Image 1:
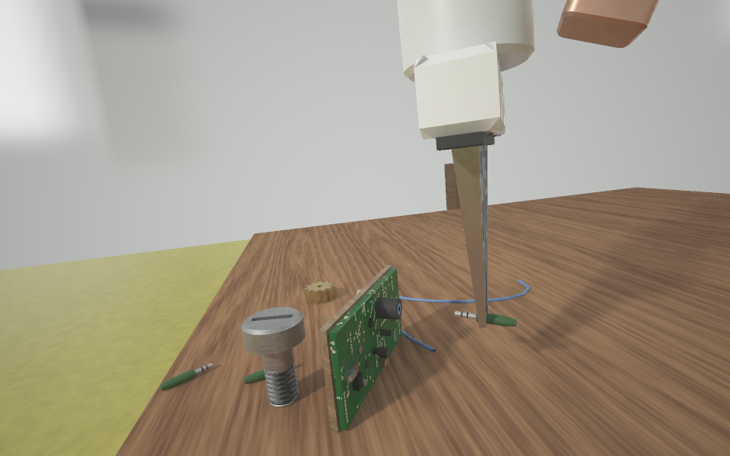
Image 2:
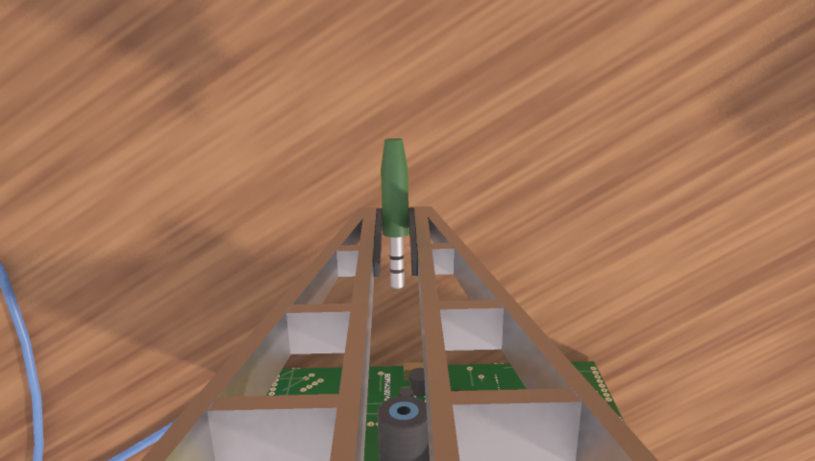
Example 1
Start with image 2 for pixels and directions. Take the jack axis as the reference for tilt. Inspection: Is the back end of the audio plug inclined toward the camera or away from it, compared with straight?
The back end is inclined 6° away from the camera.
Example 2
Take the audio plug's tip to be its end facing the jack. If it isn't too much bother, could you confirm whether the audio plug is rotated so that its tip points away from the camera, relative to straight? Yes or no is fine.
No
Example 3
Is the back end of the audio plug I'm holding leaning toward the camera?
No.
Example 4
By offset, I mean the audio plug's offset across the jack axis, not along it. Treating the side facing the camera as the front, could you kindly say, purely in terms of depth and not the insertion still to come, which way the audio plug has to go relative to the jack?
Toward the front
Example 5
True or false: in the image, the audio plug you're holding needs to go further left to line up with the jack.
False
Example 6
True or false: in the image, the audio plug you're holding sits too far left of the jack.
True
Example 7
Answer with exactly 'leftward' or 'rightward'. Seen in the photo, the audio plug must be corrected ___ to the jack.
rightward
